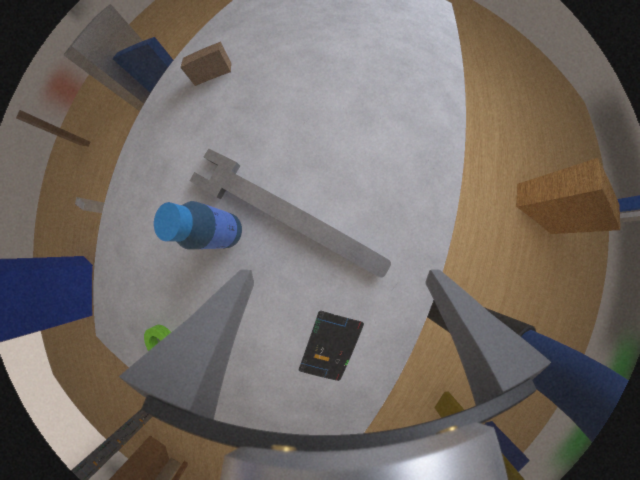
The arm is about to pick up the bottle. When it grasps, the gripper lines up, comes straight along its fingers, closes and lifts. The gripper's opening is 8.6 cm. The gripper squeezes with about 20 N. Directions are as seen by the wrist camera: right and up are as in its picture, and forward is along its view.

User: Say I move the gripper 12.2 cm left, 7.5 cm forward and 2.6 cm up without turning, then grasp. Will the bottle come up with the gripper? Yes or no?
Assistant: Yes

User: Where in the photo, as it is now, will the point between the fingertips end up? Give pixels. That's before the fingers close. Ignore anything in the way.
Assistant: [198, 231]

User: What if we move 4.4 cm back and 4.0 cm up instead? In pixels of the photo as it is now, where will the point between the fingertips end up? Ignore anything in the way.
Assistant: [361, 156]

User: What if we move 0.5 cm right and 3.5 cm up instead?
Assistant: [354, 202]

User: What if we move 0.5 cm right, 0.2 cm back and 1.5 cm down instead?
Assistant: [354, 308]

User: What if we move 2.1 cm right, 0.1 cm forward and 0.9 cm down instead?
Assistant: [385, 294]

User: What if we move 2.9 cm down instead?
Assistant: [342, 334]

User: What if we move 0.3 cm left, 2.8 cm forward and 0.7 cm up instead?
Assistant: [334, 258]

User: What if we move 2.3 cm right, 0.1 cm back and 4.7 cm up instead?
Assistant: [390, 179]

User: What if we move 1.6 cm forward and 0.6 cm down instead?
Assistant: [340, 283]
